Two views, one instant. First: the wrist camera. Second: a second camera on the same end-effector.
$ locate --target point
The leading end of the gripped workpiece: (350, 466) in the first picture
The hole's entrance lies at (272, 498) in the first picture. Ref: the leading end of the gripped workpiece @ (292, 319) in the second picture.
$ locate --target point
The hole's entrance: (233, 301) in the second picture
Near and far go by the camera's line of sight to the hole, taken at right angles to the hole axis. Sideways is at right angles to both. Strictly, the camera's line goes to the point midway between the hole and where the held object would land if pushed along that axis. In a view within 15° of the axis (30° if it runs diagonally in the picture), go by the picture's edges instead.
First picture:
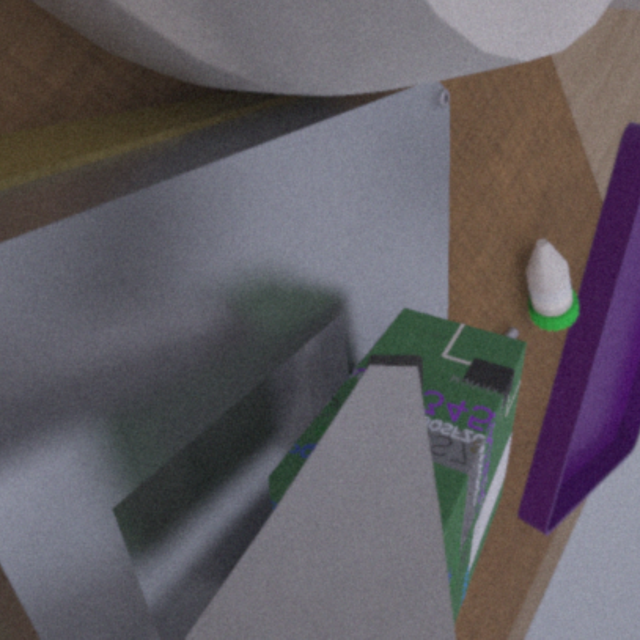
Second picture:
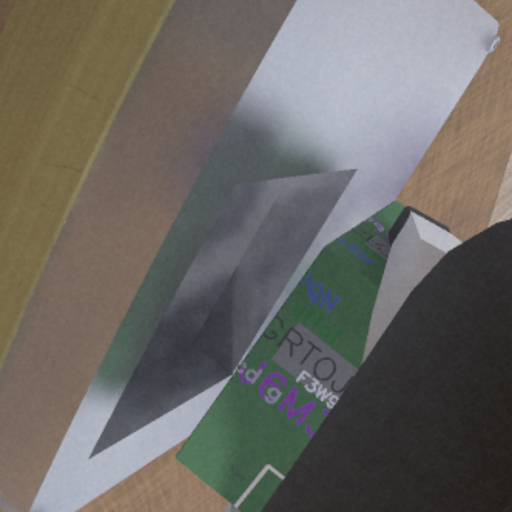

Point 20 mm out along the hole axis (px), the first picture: (353, 534)
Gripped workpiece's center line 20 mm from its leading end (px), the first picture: (431, 496)
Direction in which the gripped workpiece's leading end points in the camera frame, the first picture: [-0.94, -0.24, 0.26]
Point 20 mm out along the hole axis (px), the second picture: (315, 363)
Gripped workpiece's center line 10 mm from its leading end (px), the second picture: (330, 348)
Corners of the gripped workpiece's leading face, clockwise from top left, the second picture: (324, 245), (395, 199), (271, 367), (174, 457)
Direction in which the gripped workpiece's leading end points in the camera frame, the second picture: [-0.78, -0.62, 0.09]
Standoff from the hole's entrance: 8.3 mm
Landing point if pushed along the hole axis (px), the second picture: (261, 295)
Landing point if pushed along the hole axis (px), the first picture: (320, 454)

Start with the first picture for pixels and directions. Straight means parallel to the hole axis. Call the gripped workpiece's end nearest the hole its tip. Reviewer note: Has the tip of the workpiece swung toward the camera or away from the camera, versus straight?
The tip has swung 6° toward the camera.

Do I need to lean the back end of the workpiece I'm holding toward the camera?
Yes.

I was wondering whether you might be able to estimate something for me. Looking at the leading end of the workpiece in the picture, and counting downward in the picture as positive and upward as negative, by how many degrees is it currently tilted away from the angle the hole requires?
+2°

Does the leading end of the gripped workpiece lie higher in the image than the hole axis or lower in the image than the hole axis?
Higher

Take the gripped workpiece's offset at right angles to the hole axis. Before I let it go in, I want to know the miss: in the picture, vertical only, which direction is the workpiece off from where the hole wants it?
Up

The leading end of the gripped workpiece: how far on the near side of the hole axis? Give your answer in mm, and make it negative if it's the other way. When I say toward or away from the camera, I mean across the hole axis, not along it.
-10.8
